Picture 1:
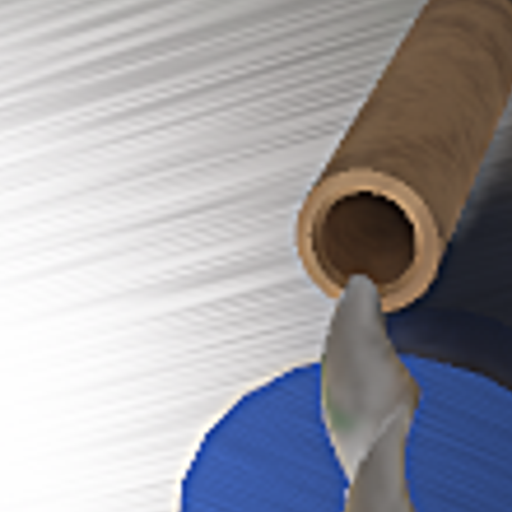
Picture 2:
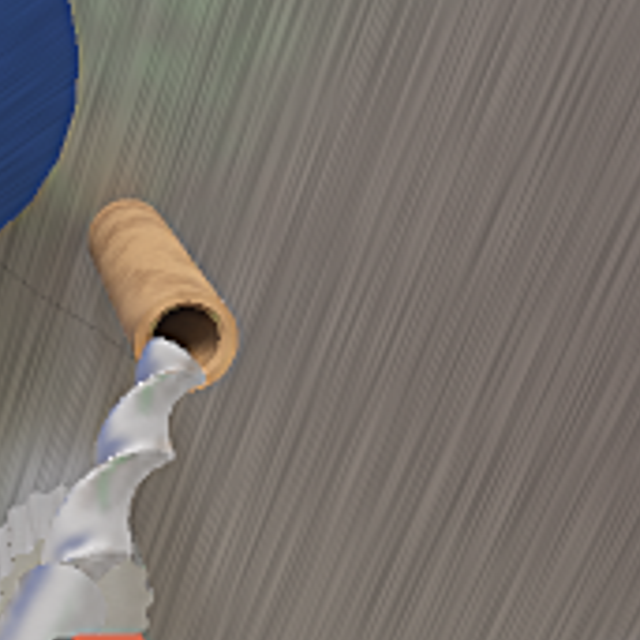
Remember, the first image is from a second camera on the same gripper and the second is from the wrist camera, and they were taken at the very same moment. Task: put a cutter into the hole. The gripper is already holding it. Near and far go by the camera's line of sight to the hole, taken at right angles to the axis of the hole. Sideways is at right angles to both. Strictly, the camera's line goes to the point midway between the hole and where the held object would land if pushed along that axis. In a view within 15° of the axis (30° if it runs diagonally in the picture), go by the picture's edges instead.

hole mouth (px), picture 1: x=367, y=242
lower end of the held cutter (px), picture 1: x=361, y=315
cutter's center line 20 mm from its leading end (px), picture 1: x=380, y=464
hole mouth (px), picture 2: x=186, y=342
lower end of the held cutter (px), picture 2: x=176, y=362
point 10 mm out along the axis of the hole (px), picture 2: x=199, y=364
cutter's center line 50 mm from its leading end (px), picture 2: x=80, y=561
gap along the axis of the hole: 10.0 mm
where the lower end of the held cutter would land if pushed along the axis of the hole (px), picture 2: x=164, y=339
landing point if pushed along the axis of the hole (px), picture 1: x=382, y=271
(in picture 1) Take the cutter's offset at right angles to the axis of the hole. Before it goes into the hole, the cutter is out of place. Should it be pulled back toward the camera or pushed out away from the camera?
Pulled back
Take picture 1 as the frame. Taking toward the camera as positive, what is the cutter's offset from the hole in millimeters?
-1.7 mm
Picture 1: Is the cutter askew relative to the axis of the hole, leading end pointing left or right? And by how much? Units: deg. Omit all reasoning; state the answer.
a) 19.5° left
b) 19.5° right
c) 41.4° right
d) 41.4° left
a
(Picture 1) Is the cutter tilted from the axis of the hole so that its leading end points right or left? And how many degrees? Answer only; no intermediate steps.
left, 19.5°
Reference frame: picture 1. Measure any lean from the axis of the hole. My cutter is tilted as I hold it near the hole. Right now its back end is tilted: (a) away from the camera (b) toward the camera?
a
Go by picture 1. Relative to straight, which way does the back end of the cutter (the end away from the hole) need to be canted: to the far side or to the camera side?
Camera side
